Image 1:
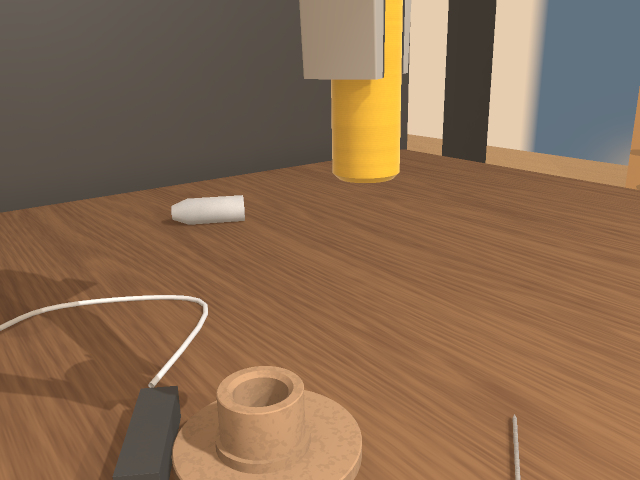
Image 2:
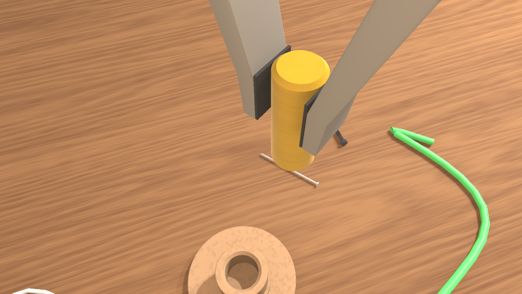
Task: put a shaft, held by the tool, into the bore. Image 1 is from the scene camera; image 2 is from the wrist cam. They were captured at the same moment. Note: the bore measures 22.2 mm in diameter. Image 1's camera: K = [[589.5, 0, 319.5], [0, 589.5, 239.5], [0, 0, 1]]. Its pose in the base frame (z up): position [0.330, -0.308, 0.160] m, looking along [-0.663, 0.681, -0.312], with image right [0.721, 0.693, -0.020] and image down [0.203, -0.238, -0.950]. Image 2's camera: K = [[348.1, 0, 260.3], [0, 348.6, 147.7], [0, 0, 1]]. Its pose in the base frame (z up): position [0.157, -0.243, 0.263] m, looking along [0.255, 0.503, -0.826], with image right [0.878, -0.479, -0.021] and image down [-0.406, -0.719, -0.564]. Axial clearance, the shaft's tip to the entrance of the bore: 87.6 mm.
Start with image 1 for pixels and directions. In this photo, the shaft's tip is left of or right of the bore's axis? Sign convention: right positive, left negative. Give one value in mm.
39
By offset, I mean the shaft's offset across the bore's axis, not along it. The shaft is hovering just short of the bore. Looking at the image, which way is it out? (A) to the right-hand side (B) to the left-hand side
A
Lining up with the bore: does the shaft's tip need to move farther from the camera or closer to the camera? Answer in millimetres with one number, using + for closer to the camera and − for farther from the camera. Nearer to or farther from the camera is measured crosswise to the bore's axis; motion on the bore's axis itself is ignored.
-20
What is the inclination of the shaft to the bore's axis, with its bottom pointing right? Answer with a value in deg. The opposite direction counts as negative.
0
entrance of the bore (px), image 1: (260, 387)
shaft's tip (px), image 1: (365, 177)
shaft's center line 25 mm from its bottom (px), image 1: (366, 96)
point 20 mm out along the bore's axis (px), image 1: (257, 342)
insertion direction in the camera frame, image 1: [0.02, 0.95, 0.31]
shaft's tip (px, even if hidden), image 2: (292, 154)
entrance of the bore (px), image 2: (241, 271)
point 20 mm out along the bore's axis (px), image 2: (239, 261)
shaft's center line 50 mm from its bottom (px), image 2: (299, 81)
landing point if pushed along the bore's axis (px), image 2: (285, 223)
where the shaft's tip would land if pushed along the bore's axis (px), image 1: (364, 414)
